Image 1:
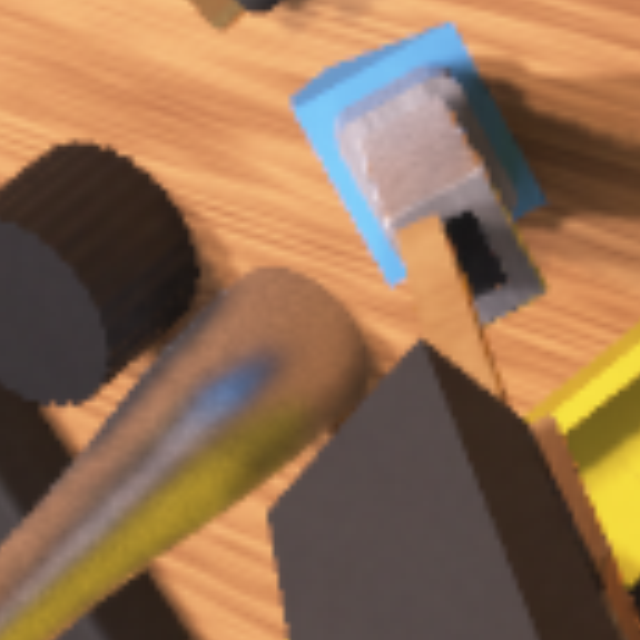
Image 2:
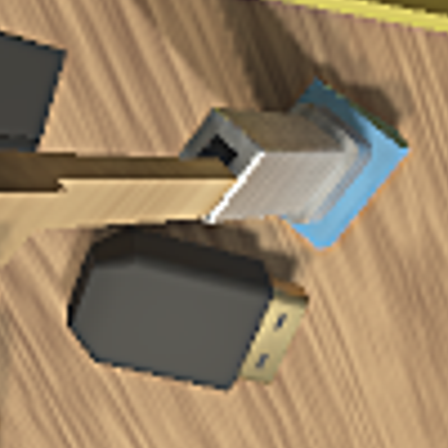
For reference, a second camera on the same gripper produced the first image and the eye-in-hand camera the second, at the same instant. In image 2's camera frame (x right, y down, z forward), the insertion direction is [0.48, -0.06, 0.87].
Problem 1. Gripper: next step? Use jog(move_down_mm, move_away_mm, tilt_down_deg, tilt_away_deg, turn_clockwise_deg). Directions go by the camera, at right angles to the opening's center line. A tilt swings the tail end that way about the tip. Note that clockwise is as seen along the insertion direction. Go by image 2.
jog(-3.4, 0.9, 1, 3, -5)
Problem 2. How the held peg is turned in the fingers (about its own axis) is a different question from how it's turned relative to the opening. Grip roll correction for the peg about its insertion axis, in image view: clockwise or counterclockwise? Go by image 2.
counterclockwise
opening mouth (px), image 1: (467, 257)
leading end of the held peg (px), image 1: (431, 257)
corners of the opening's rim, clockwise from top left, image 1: (426, 232), (470, 209), (509, 281), (465, 305)
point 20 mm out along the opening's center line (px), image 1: (494, 313)
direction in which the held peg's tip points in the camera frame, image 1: [0.03, -0.39, 0.92]
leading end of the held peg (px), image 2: (212, 188)
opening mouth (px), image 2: (210, 165)
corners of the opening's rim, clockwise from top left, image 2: (215, 133), (237, 153), (205, 196), (183, 176)
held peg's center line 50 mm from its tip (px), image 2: (48, 191)
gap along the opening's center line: 1.5 mm
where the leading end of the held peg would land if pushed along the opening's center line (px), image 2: (216, 188)
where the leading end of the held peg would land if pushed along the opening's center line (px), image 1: (429, 254)
